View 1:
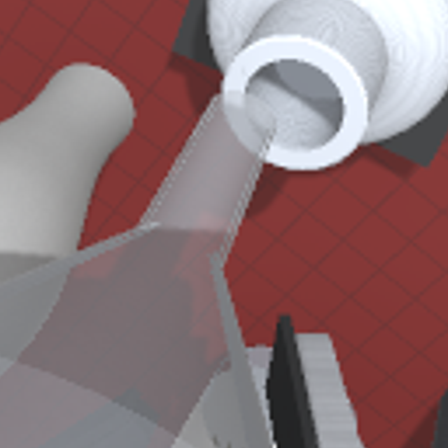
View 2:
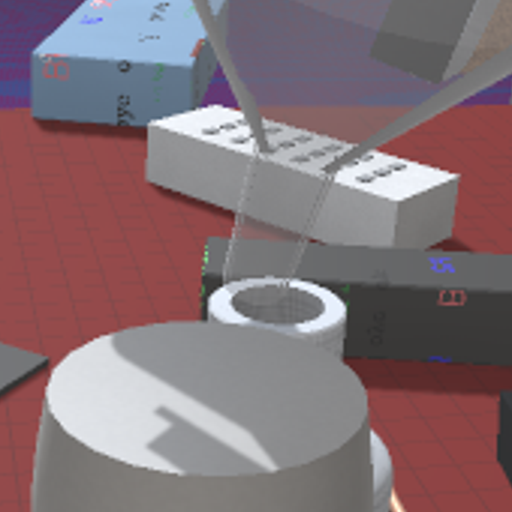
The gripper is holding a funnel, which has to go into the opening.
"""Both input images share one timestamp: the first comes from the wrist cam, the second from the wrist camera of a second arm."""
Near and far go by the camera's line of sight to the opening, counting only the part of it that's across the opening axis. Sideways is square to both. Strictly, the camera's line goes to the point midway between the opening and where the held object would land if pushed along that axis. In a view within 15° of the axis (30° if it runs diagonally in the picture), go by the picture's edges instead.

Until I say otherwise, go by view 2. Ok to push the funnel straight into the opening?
Not yet. Swing the funnel's rear end 11° to the left and 17° further from the camera, pivoting on its tip. Move the funnel 3.8 mm to the right and 4.4 mm further from the camera. Then push it straight in.
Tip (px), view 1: (243, 115)
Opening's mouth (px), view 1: (293, 106)
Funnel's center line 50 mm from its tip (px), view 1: (95, 419)
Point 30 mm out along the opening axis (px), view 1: (237, 214)
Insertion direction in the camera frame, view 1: [0.36, -0.61, 0.71]
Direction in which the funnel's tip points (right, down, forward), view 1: [0.41, -0.81, 0.42]
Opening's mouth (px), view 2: (278, 304)
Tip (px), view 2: (254, 282)
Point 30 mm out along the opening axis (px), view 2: (292, 112)
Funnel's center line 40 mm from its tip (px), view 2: (331, 52)
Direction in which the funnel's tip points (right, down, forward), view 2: [-0.25, 0.70, 0.67]
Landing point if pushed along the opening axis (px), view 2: (252, 314)
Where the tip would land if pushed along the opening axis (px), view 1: (253, 99)
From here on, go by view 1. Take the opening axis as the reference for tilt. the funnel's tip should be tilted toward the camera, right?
no
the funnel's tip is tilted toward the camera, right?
yes
